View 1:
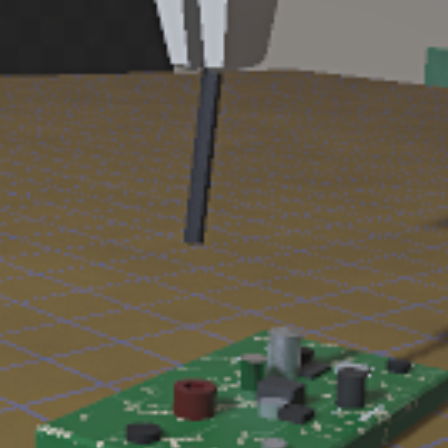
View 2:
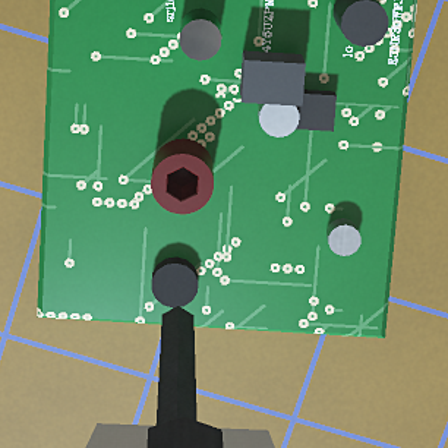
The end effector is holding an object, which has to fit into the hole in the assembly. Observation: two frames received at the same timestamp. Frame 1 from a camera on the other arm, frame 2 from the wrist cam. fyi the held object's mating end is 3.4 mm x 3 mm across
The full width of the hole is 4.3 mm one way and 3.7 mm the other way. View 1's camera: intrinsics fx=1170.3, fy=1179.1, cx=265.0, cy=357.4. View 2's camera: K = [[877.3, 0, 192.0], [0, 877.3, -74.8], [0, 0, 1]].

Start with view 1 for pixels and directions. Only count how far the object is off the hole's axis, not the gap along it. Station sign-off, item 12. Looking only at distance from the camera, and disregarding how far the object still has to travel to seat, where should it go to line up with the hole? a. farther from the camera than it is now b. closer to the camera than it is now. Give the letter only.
a
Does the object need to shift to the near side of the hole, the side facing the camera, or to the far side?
far
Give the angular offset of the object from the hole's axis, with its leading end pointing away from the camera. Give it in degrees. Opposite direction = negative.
-6
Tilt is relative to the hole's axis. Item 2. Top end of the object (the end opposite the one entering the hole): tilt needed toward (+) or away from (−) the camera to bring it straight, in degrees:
6°
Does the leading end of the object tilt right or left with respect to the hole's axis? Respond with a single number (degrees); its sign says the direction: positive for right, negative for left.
-5
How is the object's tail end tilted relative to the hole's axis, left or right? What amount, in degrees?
right, 5°
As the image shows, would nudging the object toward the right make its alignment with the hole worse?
No
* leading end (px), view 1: (193, 243)
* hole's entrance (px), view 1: (195, 385)
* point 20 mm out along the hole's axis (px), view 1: (198, 276)
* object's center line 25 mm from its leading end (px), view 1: (209, 93)
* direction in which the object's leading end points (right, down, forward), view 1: [-0.12, 0.97, 0.20]
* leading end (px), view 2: (177, 323)
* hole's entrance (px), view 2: (182, 184)
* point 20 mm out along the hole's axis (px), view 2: (178, 267)
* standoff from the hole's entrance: 0.0262 m
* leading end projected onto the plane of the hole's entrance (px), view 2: (182, 200)
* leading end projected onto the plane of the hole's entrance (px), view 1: (188, 389)
